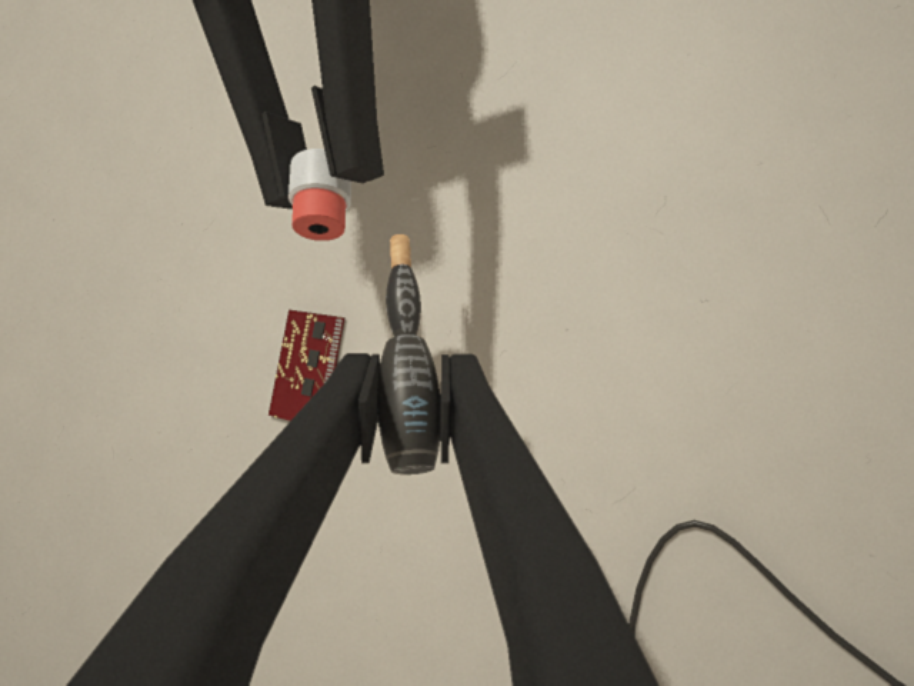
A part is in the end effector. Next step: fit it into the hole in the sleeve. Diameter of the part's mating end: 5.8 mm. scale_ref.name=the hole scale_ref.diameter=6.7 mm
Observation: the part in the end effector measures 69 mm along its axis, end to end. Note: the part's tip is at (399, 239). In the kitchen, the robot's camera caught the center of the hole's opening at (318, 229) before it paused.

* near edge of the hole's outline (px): (318, 223)
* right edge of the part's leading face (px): (409, 239)
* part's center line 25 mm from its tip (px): (404, 314)
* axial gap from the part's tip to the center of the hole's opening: 10 mm
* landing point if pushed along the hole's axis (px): (399, 209)
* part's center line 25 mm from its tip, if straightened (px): (399, 317)
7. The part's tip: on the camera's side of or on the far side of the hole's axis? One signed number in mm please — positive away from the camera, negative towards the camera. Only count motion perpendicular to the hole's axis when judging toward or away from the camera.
-15
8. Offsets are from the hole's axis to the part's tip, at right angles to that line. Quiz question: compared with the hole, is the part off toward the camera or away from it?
Toward it
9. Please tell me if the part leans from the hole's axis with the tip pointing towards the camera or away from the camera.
away
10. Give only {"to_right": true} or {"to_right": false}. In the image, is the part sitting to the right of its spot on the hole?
{"to_right": true}
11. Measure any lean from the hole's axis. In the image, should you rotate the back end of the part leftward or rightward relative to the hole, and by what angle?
Leftward, 2°
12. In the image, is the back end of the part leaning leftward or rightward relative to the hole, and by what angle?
Rightward, 2°
